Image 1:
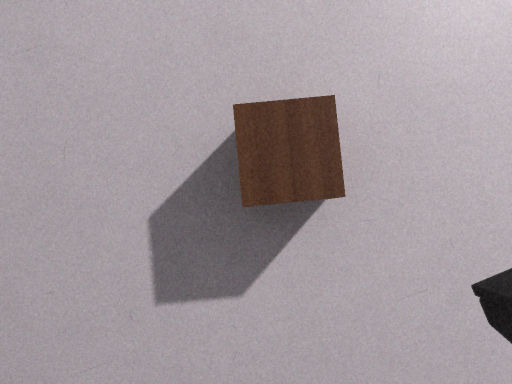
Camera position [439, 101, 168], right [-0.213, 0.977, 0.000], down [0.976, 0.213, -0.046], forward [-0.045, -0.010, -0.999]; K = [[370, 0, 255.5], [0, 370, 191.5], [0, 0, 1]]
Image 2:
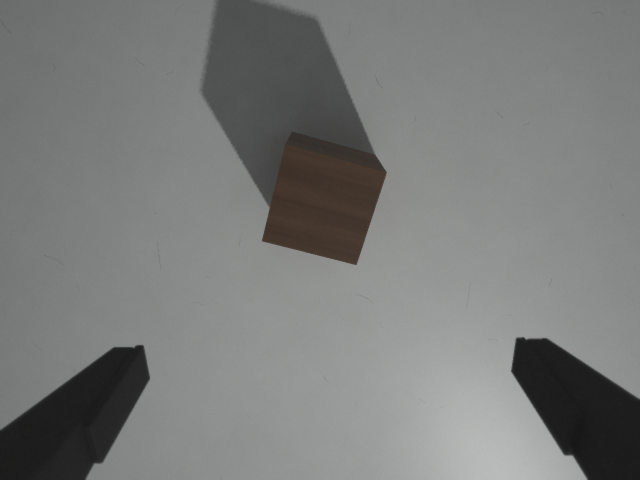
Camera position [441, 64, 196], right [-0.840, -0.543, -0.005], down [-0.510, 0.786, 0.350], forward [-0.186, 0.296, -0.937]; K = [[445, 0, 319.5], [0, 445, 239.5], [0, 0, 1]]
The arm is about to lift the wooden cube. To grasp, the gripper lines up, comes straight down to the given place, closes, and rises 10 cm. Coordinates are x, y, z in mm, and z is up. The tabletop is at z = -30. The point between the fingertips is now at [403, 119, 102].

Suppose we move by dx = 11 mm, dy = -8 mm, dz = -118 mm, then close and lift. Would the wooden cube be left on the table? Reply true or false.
false
